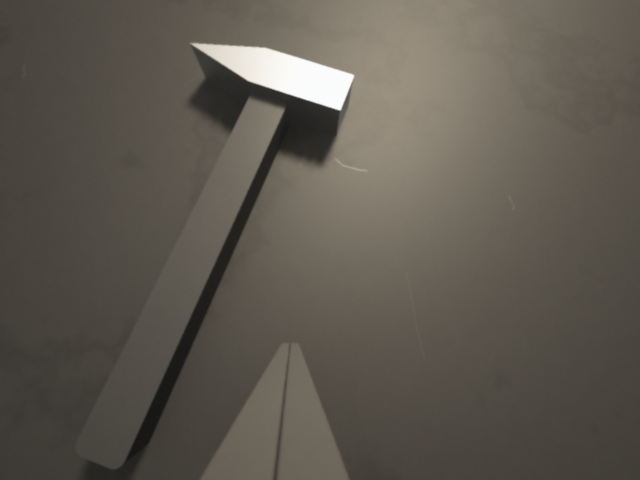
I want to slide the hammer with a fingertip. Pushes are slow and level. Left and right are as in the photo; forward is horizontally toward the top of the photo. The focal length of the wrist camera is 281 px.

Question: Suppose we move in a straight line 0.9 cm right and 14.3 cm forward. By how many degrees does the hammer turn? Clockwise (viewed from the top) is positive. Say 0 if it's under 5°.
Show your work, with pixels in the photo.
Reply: The push goes from (290, 346) to (311, 90).
In the photo, it goes mostly up.
The center of mass is at (276, 105).
The push's line passes right of the center of mass.
Pushing up, right of the center of mass, turns it counterclockwise.
Answer: -23
